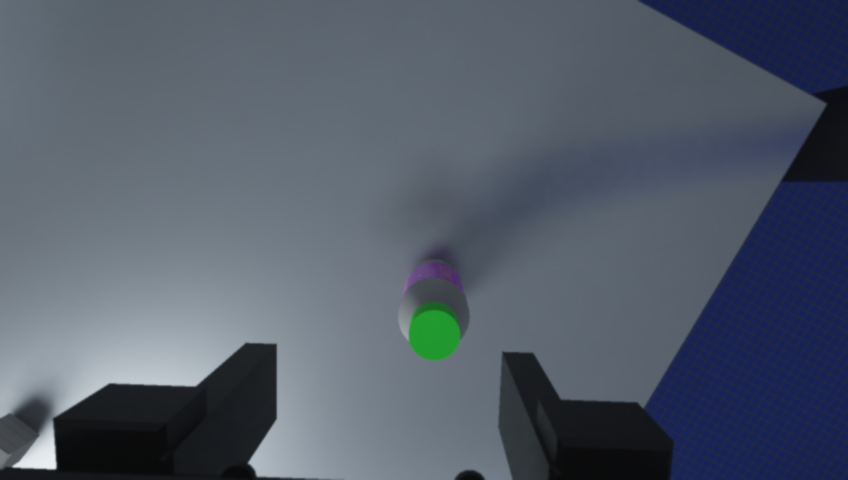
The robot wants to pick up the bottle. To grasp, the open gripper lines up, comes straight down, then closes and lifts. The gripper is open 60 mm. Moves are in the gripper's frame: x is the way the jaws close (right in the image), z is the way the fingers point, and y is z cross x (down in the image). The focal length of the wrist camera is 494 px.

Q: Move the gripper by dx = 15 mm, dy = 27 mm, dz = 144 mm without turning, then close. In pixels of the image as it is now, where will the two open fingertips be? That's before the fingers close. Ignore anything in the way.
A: [383, 326] and [489, 329]

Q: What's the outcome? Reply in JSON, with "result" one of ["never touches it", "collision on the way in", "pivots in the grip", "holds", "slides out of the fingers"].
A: {"result": "holds"}

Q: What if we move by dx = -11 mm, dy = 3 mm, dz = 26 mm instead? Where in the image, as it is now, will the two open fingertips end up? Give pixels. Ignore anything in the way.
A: [268, 356] and [452, 363]

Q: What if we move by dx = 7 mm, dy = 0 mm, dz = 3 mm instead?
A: [305, 377] and [522, 384]

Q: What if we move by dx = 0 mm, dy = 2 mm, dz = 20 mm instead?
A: [298, 359] and [490, 366]

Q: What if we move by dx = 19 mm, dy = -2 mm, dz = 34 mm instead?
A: [363, 336] and [541, 342]
